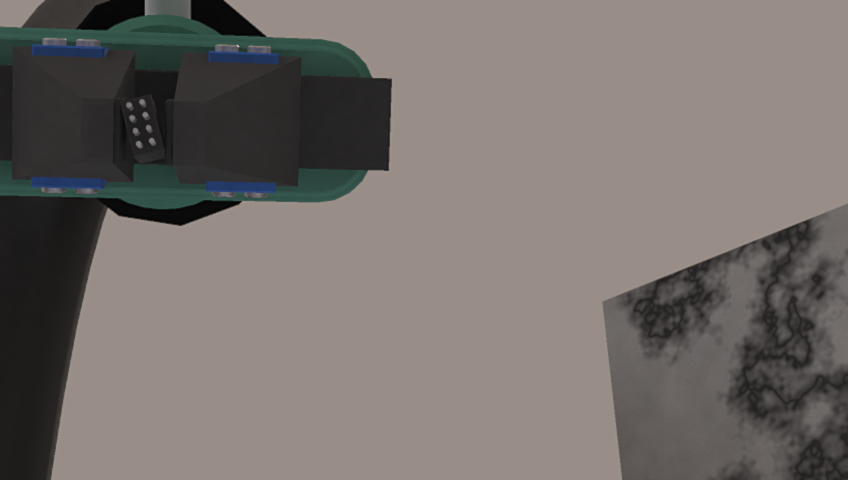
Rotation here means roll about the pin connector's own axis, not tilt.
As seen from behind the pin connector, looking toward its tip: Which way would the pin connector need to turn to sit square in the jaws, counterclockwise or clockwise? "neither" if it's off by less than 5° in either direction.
counterclockwise

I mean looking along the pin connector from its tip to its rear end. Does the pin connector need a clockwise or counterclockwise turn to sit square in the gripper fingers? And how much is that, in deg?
15° clockwise

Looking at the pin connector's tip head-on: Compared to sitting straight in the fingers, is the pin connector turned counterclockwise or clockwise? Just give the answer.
counterclockwise

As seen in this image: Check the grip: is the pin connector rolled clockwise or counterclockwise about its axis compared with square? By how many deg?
15° counterclockwise
